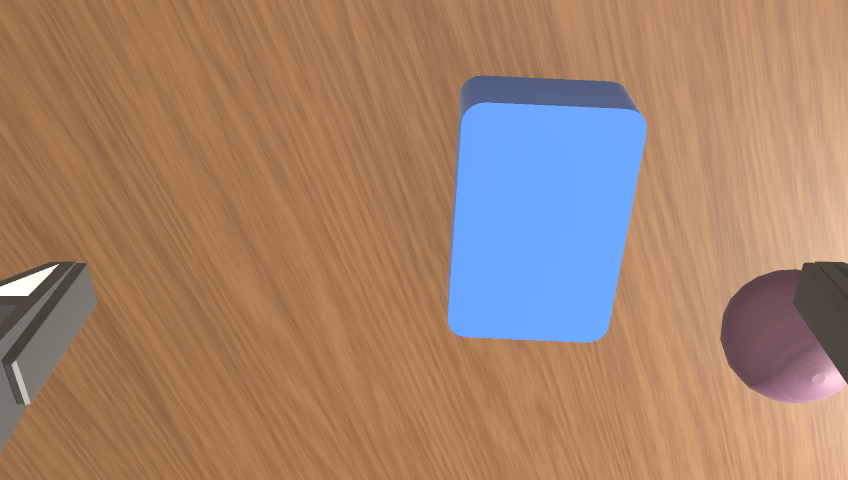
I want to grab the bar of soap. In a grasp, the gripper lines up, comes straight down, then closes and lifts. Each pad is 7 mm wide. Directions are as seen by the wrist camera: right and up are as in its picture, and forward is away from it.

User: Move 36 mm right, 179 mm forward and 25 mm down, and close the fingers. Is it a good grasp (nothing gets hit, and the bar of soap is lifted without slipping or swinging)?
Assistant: No
